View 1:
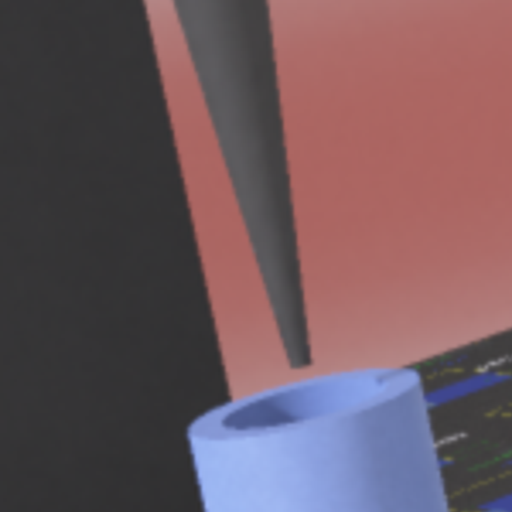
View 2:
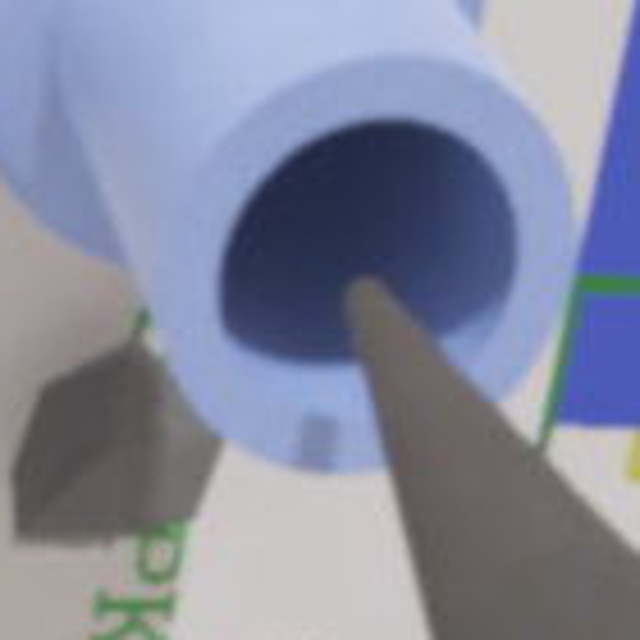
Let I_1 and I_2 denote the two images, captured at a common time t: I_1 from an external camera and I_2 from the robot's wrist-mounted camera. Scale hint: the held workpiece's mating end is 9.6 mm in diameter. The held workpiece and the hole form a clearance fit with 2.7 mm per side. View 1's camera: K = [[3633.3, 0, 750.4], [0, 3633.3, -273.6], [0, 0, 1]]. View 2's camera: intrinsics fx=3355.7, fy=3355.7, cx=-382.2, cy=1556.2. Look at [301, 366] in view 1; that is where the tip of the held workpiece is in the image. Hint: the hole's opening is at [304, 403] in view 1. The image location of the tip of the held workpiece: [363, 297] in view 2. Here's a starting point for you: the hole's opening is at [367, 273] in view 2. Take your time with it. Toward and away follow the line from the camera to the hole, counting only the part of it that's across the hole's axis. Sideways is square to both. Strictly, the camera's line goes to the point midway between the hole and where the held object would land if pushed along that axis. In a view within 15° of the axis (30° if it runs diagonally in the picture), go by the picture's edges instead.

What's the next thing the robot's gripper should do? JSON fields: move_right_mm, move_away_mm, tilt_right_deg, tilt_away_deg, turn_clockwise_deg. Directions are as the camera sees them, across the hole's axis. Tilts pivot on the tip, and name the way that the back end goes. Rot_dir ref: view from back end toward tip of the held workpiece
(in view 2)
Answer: {"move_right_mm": 0.7, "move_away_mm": 0.5, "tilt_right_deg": 0, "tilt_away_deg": 0, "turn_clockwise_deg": 0}
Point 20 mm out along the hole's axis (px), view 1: [256, 184]
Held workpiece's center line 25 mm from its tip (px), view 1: [241, 91]
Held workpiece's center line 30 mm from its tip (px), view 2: [502, 549]
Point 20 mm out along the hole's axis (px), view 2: [452, 427]
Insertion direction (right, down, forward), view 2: [-0.02, -0.64, 0.77]
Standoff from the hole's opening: 3.4 mm
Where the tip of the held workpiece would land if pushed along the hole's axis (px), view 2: [350, 273]
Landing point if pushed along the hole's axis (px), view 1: [309, 403]
